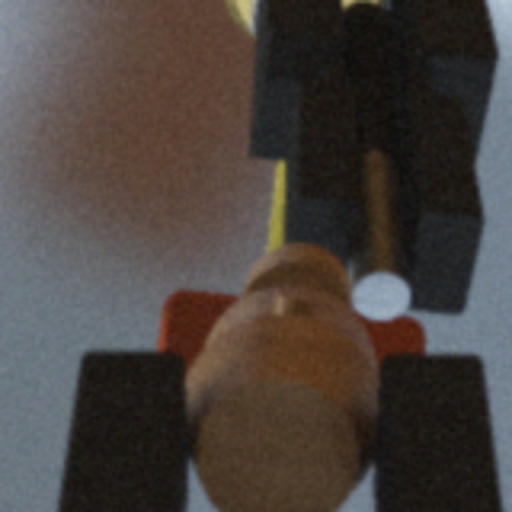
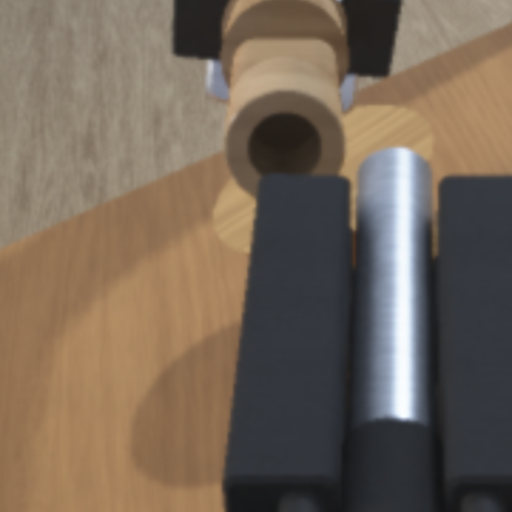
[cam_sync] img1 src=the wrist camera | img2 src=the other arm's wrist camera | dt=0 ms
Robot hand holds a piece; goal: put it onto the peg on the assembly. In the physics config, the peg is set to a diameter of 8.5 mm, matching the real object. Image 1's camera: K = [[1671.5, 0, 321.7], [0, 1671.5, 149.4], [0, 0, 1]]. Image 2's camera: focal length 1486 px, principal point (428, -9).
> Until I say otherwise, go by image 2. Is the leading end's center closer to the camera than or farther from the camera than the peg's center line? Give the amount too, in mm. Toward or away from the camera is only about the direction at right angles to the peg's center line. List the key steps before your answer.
Leading end at (284, 147), peg at (394, 176)
Gap along the axis ≈ 14.6 mm
Pushed straight on, it lands at (276, 231)
Its miss has a component of 59.9 px farther from the camera
Scale that way ≈ 6.49 px/mm
Offset = 59.9 / 6.49 = 9.2 mm
=> farther, 9.2 mm
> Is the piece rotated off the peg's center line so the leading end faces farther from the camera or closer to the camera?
closer
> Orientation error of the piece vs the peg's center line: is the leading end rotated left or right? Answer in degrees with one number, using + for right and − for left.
+3
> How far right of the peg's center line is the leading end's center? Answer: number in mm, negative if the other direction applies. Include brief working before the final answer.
Leading end at (284, 147), peg at (394, 176)
Gap along the axis ≈ 14.6 mm
Pushed straight on, it lands at (276, 231)
Its miss has a component of 115.1 px left
Scale that way ≈ 8.8 px/mm
Offset = 115.1 / 8.8 = 13.1 mm
=> -13.1
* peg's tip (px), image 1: (381, 297)
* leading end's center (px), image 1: (299, 296)
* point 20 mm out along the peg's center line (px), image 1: (387, 378)
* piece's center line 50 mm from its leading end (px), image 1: (287, 380)
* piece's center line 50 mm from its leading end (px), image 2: (284, 53)
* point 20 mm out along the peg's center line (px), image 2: (395, 67)
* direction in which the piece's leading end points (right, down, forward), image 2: [0.09, 0.19, -0.98]
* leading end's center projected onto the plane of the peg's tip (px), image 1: (299, 239)
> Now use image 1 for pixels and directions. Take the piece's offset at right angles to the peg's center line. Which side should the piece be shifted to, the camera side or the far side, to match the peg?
The far side, 10.7 mm.
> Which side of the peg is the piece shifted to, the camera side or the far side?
The camera side, 10.7 mm.
